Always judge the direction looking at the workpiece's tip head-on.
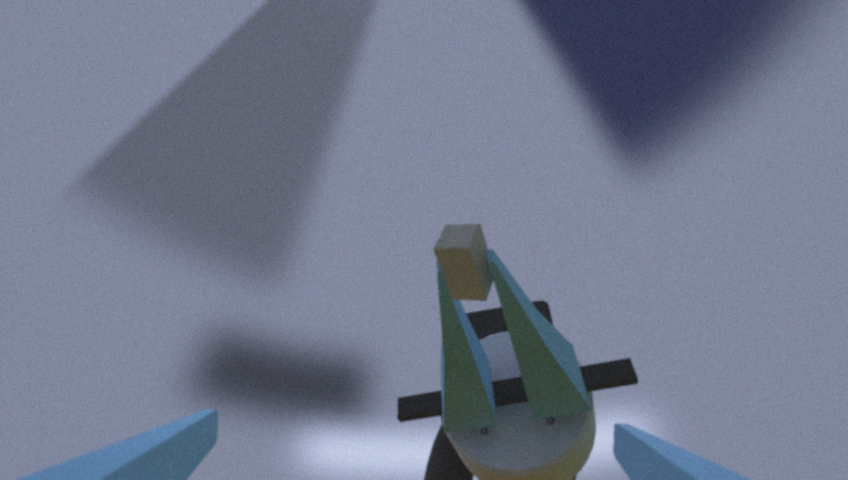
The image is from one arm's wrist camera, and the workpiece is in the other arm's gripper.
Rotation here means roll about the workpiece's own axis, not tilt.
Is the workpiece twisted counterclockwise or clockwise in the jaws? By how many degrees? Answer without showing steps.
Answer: 19 degrees clockwise
